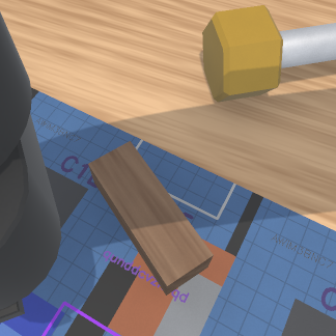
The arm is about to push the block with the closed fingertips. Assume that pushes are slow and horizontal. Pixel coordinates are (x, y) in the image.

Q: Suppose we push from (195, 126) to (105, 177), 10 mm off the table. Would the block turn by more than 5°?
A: Yes
